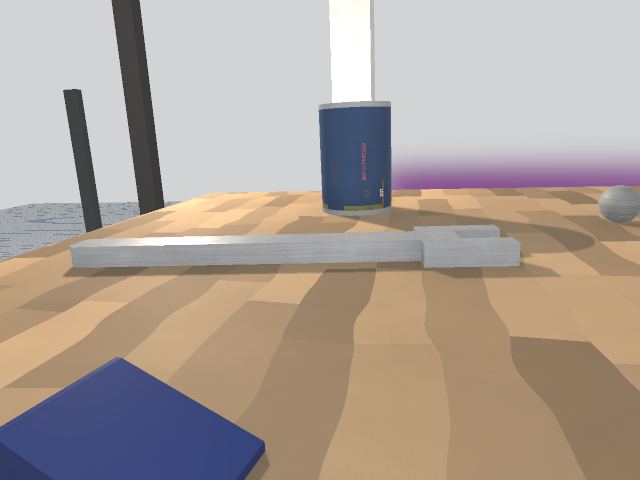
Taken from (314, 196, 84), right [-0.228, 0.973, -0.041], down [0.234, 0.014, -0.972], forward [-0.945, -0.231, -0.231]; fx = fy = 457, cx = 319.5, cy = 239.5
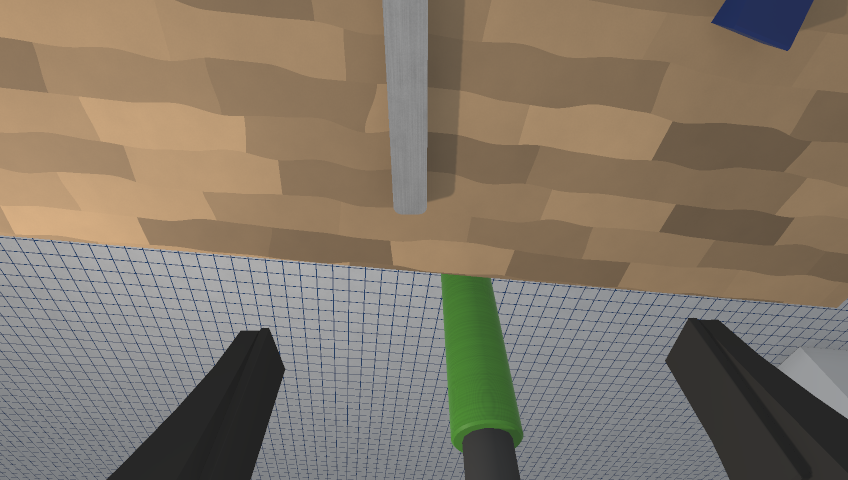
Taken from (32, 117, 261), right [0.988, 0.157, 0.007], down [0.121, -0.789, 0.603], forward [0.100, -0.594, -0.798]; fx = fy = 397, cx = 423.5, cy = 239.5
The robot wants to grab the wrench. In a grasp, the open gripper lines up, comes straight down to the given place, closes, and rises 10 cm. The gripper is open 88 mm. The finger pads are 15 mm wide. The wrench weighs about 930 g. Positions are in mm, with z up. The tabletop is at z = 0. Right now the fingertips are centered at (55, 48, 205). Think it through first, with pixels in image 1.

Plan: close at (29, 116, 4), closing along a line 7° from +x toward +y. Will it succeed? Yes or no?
Open fingertips: (294, 274) and (312, 239)
Their height above the table: 4 mm
Way in: clear.
The fingers overlap it by 10 mm from their tips.
Width at the pads: 24 mm
Once gripped, the pads press on it head-on.
Weight: about 930 g
Center of mass: (303, 248), 2 mm horizontally from the middle of where it's gripped
The pads can hold that.
Answer: Yes
